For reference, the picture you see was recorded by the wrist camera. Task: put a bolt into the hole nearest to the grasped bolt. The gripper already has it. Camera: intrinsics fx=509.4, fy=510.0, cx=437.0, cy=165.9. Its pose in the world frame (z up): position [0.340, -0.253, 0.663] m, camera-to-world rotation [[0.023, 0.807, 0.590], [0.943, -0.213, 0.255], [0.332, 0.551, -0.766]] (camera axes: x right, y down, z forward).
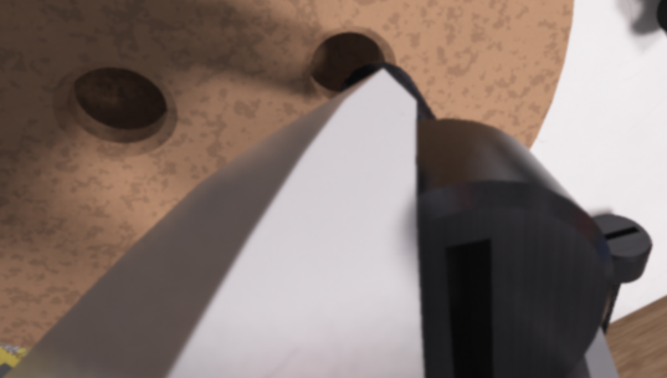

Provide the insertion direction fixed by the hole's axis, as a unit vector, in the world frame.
[0.00, 0.00, -1.00]
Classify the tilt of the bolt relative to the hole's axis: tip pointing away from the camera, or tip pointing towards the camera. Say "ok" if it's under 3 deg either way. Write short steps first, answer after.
If it were straight, the bolt would be seen about 30° from end-on
It's seen about 21° from end-on
Its tail end leans 30 - 21 = 9° towards the camera, so its tip points away from the camera
Answer: Away
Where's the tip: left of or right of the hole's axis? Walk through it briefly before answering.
Tip at (377, 98), hole at (350, 72)
Gap along the axis ≈ 12.0 mm
Pushed straight in, it lands at (364, 73)
Its miss has a component of 12.1 px right
Scale that way ≈ 4.59 px/mm
Offset = 12.1 / 4.59 = 2.6 mm
Answer: Right
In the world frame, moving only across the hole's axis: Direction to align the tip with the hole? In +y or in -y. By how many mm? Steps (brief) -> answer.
Move right ≈ -2.6 mm, along [-0.32, 0.95, 0.00]
Move away from the camera ≈ -1.8 mm, along [0.95, 0.32, 0.00]
y: -2.6 × 0.95 + -1.8 × 0.32 = -3.0 mm
Answer: 3.0 mm -y
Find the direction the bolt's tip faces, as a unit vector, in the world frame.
[0.14, 0.09, -0.99]
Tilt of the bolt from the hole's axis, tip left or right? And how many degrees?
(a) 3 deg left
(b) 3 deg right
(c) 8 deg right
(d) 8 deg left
b
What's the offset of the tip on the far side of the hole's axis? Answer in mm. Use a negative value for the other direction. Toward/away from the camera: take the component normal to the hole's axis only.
1.8
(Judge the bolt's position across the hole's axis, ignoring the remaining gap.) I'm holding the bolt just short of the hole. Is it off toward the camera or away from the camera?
It's off away from the camera.
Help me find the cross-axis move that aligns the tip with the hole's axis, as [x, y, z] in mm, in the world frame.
[-0.9, -3.1, 0.0]
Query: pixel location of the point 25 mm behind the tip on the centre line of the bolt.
(399, 151)
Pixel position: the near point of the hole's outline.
(333, 39)
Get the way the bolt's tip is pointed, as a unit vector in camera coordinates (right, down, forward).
[-0.23, -0.45, 0.86]
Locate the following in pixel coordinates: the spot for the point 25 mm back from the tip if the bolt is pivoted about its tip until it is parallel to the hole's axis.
(414, 167)
